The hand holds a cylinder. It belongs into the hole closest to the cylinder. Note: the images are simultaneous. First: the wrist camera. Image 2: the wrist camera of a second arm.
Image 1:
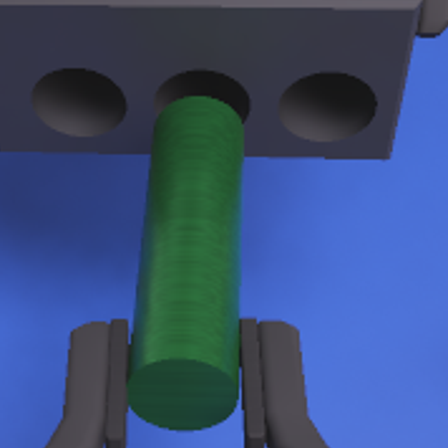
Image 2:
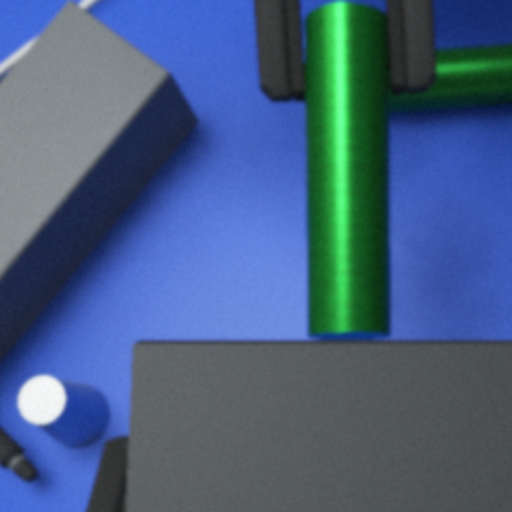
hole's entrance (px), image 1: (201, 105)
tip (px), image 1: (198, 134)
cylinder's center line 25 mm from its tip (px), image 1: (192, 234)
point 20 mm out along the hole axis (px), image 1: (196, 196)
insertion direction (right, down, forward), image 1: [0.08, -0.85, 0.53]
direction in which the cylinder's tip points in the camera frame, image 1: [0.08, -0.74, 0.67]
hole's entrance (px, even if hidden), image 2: (347, 371)
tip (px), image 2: (349, 336)
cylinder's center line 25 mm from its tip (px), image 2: (348, 199)
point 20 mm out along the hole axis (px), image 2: (348, 267)
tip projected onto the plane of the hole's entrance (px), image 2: (349, 371)
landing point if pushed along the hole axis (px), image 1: (200, 105)
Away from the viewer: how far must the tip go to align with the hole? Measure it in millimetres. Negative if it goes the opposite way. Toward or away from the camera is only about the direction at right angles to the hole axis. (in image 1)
0
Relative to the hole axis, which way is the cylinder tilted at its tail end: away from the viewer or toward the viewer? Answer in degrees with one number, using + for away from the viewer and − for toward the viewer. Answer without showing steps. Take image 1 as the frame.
-10.1
